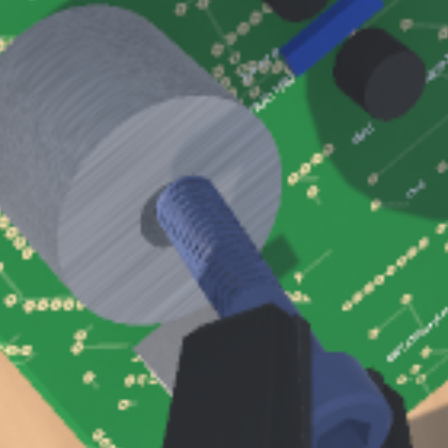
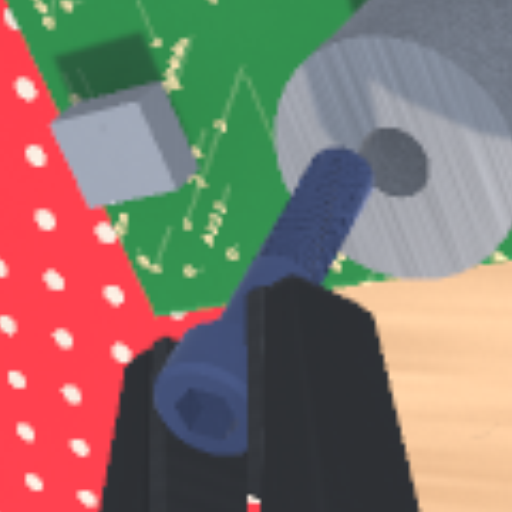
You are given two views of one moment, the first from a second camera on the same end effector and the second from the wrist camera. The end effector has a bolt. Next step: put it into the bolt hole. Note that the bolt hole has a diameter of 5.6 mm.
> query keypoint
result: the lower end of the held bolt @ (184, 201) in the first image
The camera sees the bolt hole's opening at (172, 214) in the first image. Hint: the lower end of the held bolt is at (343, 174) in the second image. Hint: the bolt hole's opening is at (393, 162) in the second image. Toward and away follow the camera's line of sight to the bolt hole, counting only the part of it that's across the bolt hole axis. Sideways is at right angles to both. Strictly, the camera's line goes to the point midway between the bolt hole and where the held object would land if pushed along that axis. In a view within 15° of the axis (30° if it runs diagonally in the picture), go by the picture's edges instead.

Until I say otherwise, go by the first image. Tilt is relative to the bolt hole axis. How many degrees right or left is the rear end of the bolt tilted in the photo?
8° left.
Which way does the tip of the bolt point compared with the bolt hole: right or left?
Right
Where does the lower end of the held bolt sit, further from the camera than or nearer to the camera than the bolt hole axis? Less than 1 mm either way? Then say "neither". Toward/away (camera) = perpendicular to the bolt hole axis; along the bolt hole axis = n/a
nearer
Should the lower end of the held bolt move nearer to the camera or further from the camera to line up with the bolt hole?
further
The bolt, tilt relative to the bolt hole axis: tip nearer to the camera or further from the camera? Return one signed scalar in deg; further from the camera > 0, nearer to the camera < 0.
-2
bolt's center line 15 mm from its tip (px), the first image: (269, 330)
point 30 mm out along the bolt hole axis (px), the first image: (387, 432)
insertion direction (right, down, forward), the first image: [-0.49, -0.60, 0.63]
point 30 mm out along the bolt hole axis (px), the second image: (192, 386)
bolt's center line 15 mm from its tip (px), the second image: (270, 302)
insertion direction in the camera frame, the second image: [0.49, -0.59, 0.64]
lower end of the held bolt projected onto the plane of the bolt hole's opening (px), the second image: (359, 156)
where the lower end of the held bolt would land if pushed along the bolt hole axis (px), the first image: (167, 184)
